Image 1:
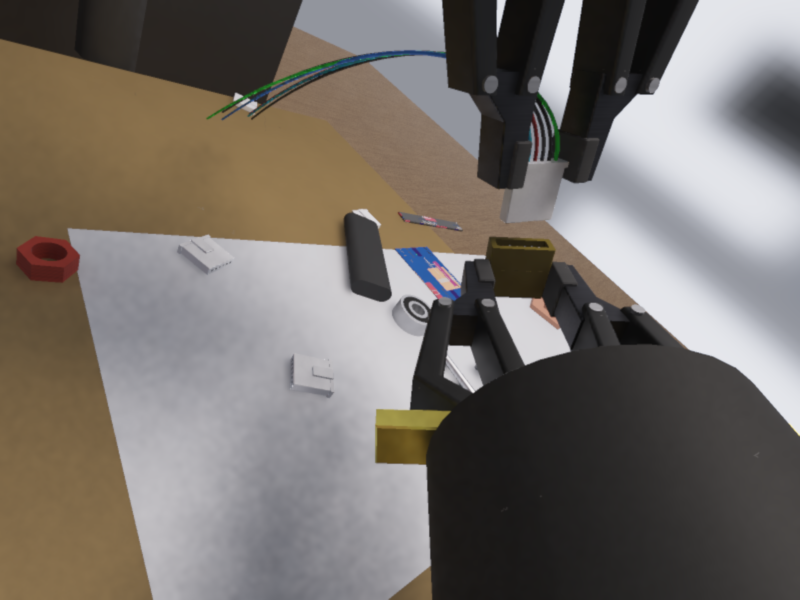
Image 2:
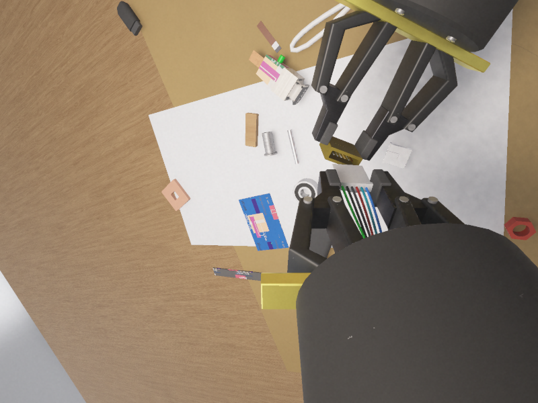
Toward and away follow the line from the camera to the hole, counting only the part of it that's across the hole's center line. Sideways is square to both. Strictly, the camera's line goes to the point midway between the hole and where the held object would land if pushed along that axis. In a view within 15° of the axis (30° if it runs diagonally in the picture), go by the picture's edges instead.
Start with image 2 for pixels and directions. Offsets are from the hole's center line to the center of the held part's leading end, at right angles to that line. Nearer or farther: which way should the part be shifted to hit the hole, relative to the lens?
Nearer
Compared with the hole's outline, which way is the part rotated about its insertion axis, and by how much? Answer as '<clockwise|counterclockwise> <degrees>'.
counterclockwise 17.6
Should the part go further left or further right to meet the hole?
right
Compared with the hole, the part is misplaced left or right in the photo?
Left
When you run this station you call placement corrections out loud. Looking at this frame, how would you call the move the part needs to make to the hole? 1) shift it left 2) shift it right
2
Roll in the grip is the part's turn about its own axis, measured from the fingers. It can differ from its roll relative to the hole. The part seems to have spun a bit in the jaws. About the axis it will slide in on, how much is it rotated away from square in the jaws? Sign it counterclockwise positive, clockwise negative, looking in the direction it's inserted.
-3.9°
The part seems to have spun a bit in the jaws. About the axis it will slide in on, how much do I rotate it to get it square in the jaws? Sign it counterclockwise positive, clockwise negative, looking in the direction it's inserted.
3.9°
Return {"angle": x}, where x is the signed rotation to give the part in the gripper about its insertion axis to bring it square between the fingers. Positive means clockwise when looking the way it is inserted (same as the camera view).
{"angle": -3.9}
